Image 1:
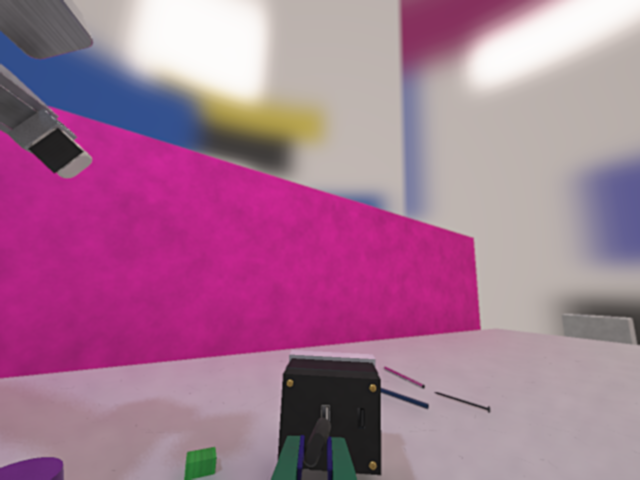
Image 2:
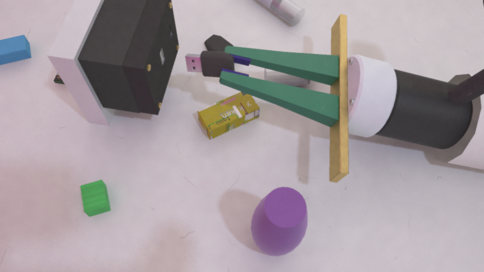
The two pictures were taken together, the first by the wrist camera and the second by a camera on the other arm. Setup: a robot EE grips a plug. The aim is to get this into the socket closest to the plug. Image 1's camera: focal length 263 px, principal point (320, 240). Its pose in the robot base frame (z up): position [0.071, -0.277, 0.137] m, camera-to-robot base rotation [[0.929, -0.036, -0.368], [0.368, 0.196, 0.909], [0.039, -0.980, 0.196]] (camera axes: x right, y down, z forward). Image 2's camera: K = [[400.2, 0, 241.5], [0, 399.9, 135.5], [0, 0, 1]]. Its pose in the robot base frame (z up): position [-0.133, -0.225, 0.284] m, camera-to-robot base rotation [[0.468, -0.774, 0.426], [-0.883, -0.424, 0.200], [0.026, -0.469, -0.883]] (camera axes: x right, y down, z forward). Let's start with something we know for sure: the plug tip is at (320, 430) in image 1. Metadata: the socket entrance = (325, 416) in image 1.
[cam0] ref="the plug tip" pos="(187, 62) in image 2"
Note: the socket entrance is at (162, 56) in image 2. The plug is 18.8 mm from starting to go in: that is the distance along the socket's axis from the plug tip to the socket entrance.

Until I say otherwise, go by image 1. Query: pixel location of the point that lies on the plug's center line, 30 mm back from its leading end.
(315, 446)
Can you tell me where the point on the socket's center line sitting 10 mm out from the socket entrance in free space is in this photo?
(324, 423)
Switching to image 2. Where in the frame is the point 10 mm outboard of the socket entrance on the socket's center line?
(175, 58)
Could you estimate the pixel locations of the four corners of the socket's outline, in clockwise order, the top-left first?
(161, 48), (164, 59), (162, 64), (159, 53)
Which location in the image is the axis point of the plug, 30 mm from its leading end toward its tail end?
(227, 65)
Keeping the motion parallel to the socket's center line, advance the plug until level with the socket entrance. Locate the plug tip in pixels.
(161, 58)
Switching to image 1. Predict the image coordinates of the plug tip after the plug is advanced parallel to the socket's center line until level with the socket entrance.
(322, 415)
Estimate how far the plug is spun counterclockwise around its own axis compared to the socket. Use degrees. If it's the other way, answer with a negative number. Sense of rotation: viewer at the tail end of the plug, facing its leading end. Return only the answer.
-26
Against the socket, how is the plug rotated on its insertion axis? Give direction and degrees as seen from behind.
Clockwise 26°
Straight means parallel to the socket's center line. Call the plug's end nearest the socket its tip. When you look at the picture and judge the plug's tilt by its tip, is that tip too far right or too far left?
The tip is too far right.
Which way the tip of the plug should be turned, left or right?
It should be turned to the left.
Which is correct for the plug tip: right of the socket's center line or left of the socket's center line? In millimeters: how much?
left, 2.0 mm
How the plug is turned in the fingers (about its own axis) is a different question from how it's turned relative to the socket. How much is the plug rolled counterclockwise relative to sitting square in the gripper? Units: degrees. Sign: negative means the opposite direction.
-27
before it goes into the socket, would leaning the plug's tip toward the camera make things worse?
no
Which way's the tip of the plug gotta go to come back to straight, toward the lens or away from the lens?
Toward
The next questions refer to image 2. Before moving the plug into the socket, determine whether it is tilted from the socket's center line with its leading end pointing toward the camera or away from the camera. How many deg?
away, 11 degrees
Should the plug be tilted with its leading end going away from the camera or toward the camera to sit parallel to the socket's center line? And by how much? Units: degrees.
toward, 11 degrees
